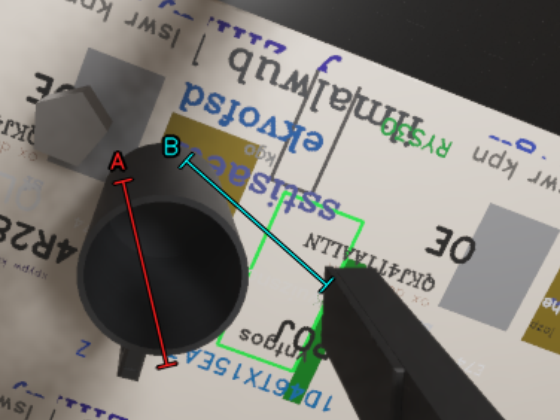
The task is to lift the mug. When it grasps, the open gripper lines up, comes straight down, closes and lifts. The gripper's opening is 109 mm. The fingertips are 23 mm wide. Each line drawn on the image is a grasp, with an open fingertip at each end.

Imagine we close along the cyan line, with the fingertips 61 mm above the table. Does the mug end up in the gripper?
No
